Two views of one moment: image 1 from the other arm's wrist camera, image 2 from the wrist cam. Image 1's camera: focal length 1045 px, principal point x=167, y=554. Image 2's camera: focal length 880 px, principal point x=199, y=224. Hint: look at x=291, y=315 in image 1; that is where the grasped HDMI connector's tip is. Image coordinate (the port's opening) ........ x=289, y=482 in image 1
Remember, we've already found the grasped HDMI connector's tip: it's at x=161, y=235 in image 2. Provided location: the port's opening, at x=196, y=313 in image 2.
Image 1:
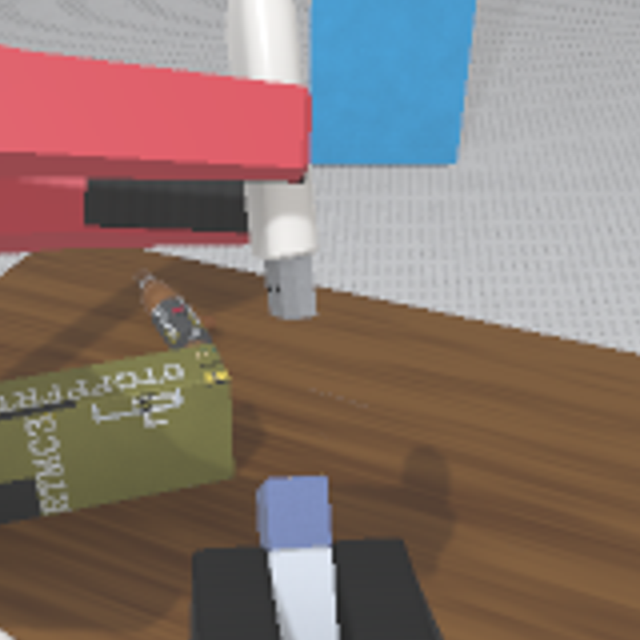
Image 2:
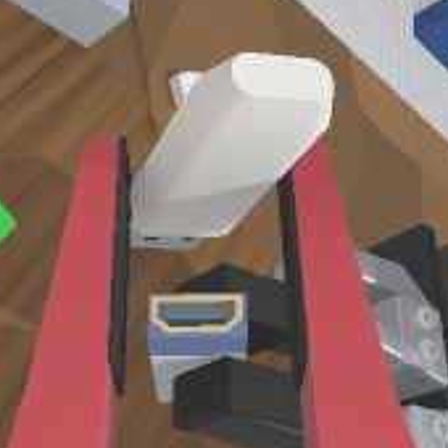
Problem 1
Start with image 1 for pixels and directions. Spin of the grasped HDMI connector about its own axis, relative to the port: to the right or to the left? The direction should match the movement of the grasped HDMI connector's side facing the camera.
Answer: Right

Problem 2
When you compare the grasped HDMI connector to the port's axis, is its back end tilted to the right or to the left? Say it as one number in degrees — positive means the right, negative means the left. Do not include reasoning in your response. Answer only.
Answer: -3

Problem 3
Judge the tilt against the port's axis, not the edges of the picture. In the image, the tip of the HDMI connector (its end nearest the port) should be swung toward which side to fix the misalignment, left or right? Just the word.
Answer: left
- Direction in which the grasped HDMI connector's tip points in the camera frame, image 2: [-0.32, 0.38, 0.87]
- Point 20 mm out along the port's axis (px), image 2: x=194, y=266
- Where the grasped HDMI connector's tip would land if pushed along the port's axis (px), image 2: x=168, y=301

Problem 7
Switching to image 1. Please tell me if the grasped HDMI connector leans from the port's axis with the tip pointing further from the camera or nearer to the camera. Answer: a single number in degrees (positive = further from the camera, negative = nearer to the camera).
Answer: 20

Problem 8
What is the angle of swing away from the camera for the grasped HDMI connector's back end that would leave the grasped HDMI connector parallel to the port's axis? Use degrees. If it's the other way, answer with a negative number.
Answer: 20
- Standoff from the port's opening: 26.2 mm
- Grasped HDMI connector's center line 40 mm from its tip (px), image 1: x=260, y=31
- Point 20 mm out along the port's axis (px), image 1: x=280, y=348
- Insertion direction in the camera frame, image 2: [0.01, 0.48, 0.88]

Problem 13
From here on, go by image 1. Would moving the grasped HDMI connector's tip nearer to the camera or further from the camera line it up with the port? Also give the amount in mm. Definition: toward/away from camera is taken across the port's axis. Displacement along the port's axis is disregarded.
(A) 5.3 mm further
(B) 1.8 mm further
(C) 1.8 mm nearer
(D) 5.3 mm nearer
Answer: D
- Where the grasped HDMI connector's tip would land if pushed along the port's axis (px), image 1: x=302, y=484
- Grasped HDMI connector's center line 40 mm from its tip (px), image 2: x=257, y=110
